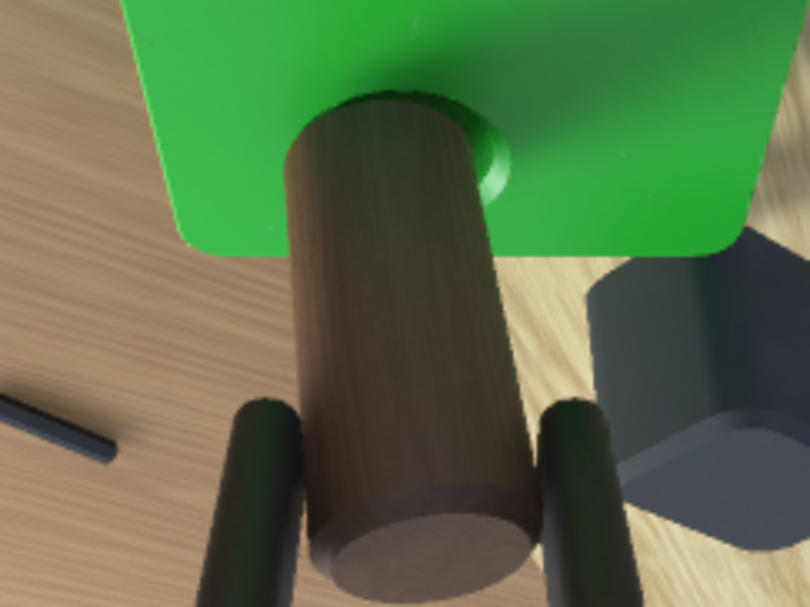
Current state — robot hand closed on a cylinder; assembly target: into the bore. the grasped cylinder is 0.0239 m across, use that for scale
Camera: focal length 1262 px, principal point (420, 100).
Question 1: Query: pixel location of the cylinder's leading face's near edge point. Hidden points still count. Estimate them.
(377, 100)

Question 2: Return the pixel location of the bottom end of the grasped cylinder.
(376, 154)

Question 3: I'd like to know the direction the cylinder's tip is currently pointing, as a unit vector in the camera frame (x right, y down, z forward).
[-0.12, -0.72, 0.69]

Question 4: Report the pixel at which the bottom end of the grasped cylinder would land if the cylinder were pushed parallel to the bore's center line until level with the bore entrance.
(376, 145)

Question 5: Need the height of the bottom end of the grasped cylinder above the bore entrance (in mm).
1.5 mm

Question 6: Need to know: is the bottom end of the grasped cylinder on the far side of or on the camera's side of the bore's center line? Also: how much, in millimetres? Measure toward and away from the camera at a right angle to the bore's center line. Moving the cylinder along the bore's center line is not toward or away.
Camera's side, 3.7 mm

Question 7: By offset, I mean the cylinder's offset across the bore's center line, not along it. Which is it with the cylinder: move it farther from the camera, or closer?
Move it farther from the camera, 3.7 mm.

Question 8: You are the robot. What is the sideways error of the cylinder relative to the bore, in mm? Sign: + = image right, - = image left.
-3.3 mm

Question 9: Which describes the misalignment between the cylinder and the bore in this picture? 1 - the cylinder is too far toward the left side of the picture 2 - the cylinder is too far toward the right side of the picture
1

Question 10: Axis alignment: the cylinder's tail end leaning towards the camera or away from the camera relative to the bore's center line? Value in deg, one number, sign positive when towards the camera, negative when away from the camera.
1

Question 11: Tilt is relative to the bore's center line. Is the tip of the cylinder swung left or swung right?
It's swung left.

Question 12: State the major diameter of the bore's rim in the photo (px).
188 px

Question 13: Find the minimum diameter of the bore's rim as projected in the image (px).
120 px
